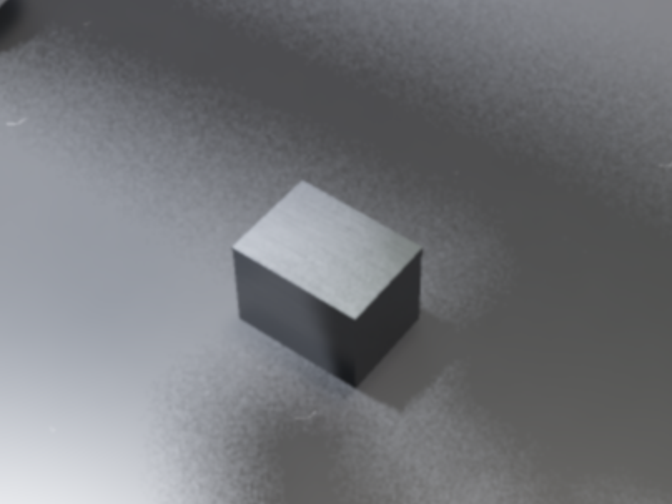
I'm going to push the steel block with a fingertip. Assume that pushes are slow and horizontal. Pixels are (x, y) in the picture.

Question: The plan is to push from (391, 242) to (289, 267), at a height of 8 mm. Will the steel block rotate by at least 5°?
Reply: Yes.
